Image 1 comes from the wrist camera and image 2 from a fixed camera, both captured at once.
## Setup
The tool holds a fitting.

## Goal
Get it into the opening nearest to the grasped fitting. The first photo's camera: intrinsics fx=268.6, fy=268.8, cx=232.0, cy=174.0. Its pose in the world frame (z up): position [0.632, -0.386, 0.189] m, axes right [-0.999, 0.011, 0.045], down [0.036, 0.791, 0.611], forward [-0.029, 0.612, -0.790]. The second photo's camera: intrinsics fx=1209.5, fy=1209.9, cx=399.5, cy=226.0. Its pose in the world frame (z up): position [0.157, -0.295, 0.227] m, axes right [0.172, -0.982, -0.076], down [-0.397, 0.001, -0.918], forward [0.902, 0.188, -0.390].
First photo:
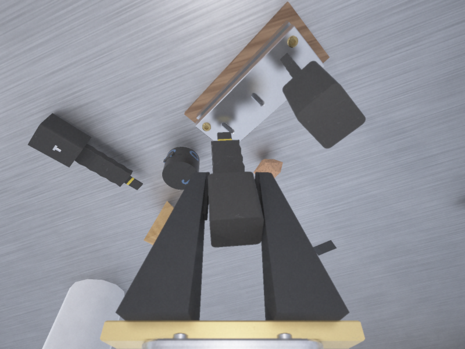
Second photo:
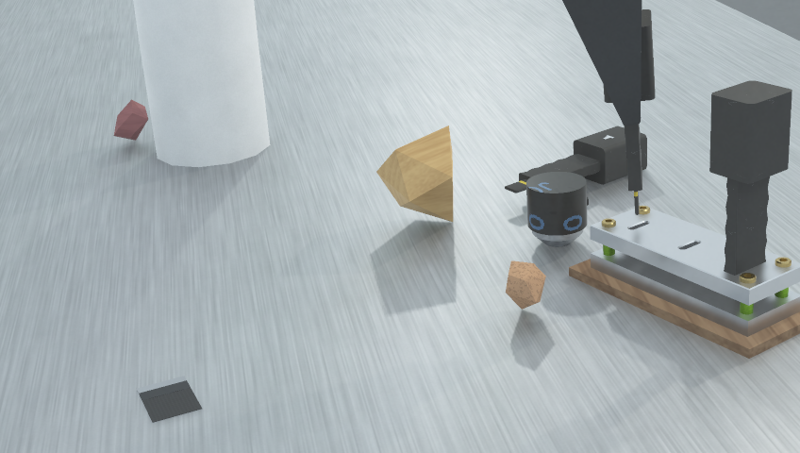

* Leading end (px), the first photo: (223, 133)
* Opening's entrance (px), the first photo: (227, 128)
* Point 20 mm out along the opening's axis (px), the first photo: (228, 143)
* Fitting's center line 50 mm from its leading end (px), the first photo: (230, 183)
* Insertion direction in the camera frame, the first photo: [-0.05, -0.61, 0.79]
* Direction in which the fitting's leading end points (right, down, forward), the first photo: [-0.09, -0.65, 0.75]
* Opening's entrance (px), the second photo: (638, 225)
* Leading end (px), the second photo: (637, 210)
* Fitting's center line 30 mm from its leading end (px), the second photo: (633, 143)
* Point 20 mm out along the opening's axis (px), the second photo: (638, 180)
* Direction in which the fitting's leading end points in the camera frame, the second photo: [0.14, 0.90, 0.42]
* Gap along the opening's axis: 5.5 mm
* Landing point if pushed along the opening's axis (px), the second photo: (637, 222)
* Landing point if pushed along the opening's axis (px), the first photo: (223, 129)
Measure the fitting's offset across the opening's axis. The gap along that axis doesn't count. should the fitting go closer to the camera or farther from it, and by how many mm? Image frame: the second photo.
closer to the camera, 2.8 mm
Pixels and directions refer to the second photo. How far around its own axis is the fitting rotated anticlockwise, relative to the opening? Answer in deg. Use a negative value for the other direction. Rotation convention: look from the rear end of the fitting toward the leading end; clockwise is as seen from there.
+45
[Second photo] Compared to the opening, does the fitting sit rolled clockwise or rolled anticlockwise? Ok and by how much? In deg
Anticlockwise, 45°
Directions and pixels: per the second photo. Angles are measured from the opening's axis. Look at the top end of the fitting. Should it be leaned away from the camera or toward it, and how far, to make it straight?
Away from the camera, 3 degrees
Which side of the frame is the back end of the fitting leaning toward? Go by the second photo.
Left
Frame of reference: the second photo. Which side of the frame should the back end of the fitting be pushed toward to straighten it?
Right
